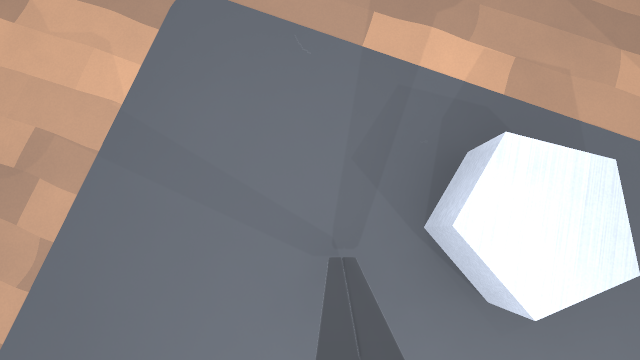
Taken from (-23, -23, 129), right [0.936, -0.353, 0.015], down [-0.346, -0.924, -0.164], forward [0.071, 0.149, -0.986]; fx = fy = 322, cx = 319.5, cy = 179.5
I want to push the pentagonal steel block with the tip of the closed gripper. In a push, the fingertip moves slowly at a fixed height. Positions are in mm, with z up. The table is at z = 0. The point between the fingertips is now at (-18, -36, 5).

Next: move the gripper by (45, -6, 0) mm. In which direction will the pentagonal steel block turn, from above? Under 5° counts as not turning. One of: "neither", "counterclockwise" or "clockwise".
neither
